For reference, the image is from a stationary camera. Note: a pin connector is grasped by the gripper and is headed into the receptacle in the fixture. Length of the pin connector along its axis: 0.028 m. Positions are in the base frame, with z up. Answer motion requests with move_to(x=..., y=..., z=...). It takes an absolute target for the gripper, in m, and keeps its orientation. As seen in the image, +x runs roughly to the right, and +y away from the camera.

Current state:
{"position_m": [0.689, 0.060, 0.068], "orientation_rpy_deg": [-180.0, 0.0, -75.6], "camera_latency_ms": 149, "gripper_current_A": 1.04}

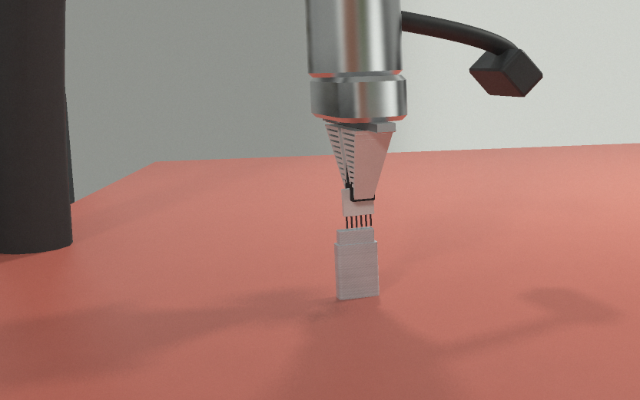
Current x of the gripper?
0.689 m

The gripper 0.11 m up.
move_to(x=0.689, y=0.060, z=0.178)
